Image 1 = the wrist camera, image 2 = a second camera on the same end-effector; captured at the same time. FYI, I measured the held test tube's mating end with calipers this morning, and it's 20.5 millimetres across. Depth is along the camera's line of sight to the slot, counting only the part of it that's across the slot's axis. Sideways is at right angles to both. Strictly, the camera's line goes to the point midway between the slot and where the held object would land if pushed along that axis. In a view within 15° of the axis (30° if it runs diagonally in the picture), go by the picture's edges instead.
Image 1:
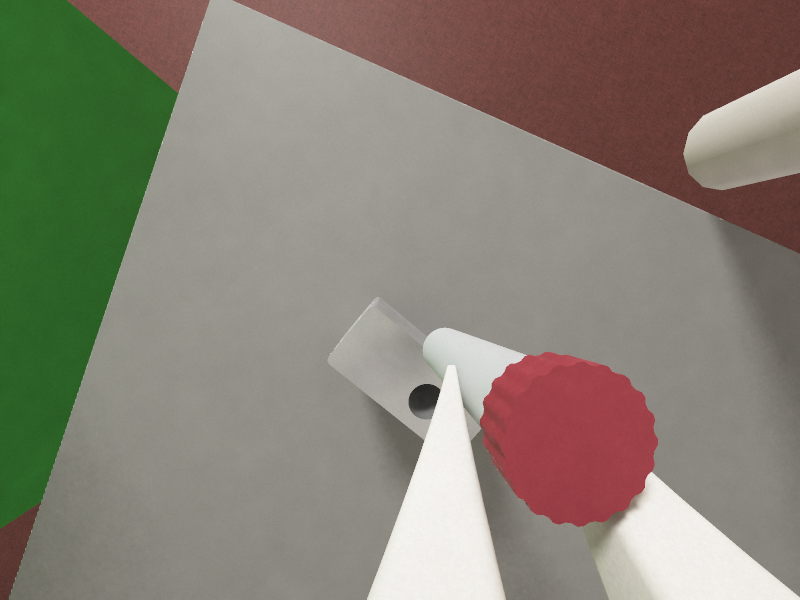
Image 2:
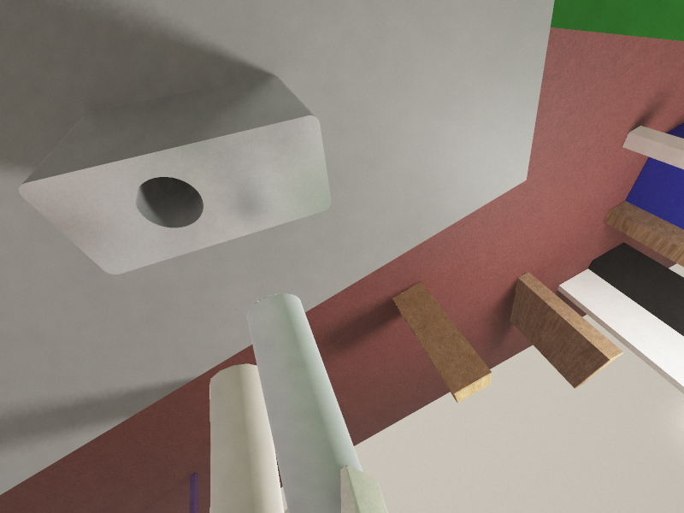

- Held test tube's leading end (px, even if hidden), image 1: (444, 349)
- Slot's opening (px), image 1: (426, 401)
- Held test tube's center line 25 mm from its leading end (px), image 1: (458, 359)
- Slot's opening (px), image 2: (170, 204)
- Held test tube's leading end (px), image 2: (274, 308)
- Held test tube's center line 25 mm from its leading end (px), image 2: (292, 370)
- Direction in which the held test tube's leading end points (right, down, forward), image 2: [-0.38, -0.71, 0.59]
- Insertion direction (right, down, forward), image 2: [-0.36, -0.65, 0.67]
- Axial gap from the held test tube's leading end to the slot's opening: 3.6 cm
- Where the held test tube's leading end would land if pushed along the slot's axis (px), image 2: (259, 248)
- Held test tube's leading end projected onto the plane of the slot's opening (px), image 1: (433, 334)
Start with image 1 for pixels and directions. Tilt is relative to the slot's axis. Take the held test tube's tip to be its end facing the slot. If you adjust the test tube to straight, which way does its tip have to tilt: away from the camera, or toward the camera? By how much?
Toward the camera, 4 degrees
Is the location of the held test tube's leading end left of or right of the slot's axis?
Right
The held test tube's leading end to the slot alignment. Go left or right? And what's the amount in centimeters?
1.8 cm left
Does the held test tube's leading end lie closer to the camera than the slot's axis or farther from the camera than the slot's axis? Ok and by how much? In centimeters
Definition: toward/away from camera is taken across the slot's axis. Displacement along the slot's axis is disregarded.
3.6 cm closer
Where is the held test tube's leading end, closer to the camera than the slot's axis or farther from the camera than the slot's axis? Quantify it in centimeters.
3.6 cm closer
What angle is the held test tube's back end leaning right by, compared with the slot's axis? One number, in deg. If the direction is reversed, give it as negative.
5
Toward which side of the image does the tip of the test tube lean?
Left
